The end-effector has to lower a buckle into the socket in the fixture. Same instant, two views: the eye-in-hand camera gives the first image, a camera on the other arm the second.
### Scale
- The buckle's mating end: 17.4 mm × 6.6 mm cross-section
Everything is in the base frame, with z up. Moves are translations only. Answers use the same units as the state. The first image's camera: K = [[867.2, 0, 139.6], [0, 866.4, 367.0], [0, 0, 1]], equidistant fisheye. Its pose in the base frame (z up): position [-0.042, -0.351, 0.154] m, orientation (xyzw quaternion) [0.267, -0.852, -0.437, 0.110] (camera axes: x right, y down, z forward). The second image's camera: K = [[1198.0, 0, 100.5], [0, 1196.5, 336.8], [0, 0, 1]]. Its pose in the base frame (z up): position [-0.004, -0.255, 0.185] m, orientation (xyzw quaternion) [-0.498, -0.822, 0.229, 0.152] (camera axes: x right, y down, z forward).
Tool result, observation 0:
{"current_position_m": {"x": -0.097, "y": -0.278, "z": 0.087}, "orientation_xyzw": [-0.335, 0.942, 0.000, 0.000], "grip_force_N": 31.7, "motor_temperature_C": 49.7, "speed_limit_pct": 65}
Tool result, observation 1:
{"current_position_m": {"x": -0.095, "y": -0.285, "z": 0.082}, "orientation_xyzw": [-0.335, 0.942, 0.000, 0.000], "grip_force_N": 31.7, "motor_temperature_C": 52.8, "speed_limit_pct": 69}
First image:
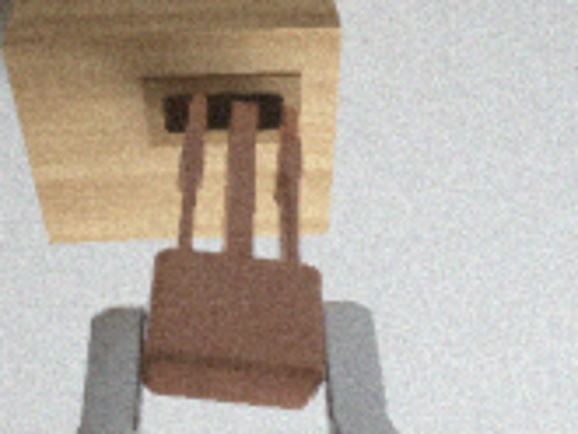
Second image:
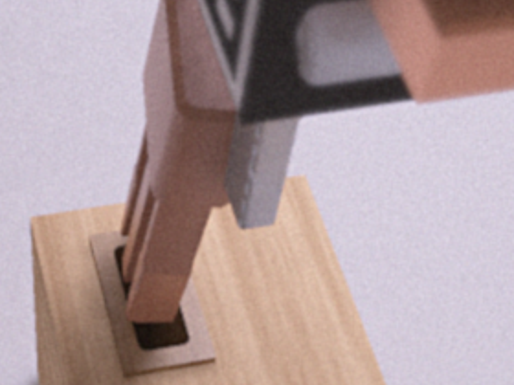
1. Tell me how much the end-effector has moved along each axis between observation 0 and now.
{"x": 0.002, "y": -0.007, "z": -0.005}
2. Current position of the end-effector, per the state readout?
{"x": -0.095, "y": -0.285, "z": 0.082}
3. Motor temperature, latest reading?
52.8 C
